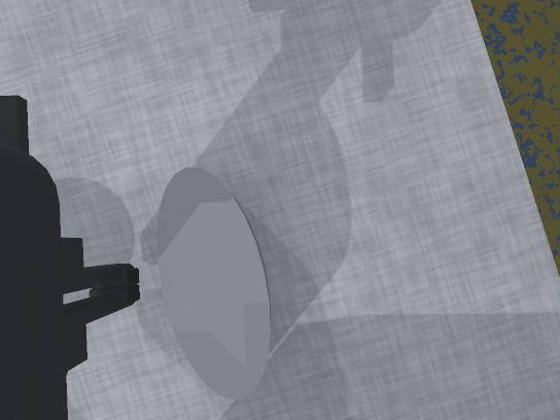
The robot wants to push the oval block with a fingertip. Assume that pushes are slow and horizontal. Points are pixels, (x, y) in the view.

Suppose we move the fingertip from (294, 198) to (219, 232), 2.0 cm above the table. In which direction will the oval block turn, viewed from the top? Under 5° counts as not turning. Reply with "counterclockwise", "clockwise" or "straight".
counterclockwise
